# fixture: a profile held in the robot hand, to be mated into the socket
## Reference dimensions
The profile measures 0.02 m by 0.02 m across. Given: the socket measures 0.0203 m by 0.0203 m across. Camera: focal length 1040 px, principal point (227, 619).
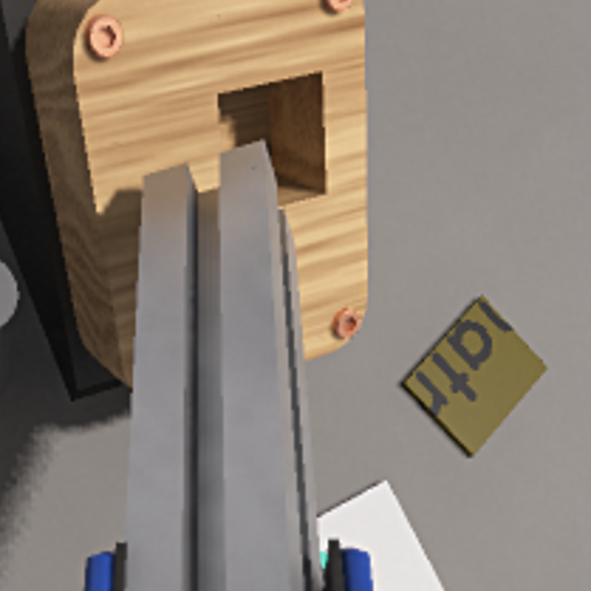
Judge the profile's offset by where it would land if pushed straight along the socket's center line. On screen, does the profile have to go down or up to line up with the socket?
Up

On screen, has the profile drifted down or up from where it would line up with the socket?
Down

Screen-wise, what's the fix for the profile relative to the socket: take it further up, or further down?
Take it further up on the screen.

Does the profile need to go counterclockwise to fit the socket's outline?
No

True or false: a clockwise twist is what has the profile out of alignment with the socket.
False

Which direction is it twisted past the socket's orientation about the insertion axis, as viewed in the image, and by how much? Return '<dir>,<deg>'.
counterclockwise,16

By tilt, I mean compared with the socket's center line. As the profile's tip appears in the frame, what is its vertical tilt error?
Tip tilted up

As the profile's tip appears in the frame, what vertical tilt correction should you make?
Tip tilted down

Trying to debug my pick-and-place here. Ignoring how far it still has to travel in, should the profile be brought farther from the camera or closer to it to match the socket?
Farther

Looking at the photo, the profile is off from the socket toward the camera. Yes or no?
Yes

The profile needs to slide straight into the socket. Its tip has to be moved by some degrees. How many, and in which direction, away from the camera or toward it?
16 degrees, toward the camera.

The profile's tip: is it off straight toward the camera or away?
Away, by 16°.

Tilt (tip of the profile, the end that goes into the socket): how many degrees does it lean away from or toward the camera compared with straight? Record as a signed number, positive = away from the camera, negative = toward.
16°
